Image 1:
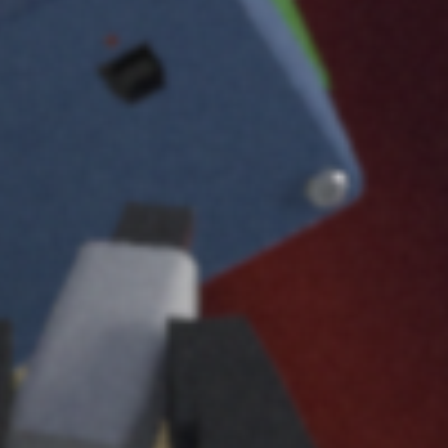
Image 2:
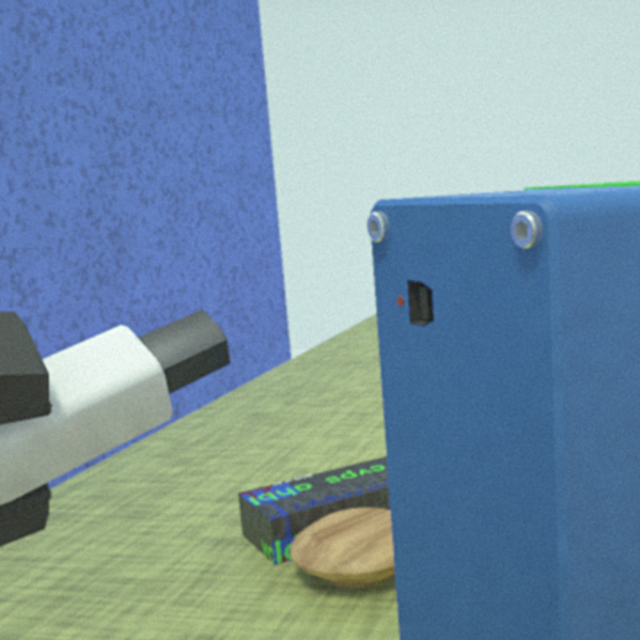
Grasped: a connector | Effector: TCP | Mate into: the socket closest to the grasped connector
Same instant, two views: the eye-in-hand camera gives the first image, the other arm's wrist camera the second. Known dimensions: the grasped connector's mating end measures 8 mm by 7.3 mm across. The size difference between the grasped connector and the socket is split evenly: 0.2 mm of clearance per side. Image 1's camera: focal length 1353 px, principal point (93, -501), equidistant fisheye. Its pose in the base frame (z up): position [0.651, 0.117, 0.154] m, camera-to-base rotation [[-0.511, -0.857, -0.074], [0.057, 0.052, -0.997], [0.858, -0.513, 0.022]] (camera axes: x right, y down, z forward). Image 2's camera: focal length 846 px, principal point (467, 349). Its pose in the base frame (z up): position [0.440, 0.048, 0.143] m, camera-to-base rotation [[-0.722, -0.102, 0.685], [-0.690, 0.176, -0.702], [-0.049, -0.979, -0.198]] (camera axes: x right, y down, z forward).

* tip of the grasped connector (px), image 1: (160, 227)
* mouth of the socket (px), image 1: (134, 75)
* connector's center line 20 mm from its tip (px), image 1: (122, 330)
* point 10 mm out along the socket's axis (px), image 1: (136, 101)
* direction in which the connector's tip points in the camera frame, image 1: [0.24, -0.09, 0.97]
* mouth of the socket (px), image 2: (420, 303)
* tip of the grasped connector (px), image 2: (217, 338)
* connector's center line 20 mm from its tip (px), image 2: (99, 394)
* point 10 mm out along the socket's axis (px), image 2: (378, 310)
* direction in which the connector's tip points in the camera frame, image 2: [0.73, -0.43, 0.53]
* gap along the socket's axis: 44 mm
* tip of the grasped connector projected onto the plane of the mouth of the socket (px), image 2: (431, 303)
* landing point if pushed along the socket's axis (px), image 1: (148, 93)
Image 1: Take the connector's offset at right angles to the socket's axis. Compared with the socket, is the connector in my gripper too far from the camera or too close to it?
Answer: It's too far from the camera.
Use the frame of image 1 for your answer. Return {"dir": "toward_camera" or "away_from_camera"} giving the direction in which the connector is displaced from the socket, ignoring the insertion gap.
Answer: {"dir": "away_from_camera"}
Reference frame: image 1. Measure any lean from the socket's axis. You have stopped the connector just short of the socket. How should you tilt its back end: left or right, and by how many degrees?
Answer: Right, 14.5°
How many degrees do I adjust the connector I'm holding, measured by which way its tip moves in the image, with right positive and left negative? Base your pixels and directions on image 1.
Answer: -14.5°
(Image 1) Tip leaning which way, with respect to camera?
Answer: Toward the camera.
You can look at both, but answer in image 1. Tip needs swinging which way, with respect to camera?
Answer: Away from the camera.
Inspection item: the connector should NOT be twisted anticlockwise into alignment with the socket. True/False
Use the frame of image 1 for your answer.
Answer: False
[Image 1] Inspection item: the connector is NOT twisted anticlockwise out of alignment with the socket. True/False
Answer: True
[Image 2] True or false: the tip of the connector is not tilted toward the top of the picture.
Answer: False
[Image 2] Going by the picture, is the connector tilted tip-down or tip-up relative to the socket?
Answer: tip-up
